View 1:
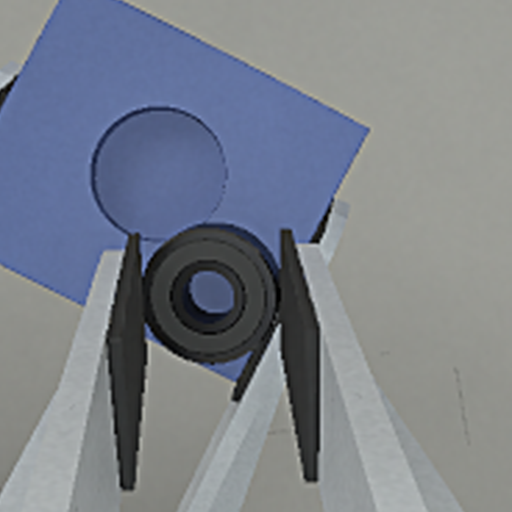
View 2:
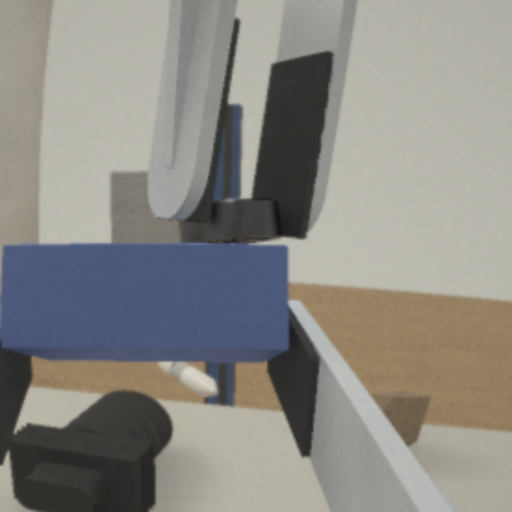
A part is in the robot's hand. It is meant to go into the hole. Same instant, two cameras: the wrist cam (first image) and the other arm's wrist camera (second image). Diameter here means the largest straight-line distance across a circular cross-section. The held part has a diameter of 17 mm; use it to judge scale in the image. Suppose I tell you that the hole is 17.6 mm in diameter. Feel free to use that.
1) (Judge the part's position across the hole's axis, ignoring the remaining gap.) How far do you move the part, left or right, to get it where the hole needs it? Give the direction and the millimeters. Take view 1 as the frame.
7.3 mm left
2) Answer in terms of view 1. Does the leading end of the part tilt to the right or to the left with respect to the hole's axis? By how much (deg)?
Right, 10°
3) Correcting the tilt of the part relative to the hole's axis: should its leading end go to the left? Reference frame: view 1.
Yes
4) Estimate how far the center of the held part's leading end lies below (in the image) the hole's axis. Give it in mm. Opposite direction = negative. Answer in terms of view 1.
14.8
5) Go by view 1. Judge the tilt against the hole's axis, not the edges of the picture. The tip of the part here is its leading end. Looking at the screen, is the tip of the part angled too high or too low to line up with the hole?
Too high
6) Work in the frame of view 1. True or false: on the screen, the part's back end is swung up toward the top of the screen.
False
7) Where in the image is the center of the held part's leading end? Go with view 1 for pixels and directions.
(215, 288)
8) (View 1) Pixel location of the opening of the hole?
(157, 173)
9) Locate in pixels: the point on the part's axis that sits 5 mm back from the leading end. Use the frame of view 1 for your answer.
(209, 295)
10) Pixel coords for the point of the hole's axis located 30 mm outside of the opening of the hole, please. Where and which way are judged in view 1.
(142, 166)
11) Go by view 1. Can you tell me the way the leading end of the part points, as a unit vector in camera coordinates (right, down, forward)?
[0.05, -0.27, 0.96]
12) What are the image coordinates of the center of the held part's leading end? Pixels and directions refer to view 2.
(231, 242)
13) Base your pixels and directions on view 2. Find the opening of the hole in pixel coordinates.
(153, 267)
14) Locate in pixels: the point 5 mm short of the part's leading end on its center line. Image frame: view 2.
(228, 212)
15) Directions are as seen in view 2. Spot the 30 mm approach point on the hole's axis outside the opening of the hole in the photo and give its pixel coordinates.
(158, 114)
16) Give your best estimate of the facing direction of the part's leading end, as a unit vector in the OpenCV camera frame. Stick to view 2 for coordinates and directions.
[0.09, 0.99, 0.13]
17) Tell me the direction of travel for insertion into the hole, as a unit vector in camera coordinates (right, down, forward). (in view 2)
[-0.01, 1.00, -0.03]
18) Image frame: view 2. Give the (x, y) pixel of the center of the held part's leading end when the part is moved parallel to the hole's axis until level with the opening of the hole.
(231, 257)
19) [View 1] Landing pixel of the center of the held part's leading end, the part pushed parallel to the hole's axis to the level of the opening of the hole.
(215, 286)
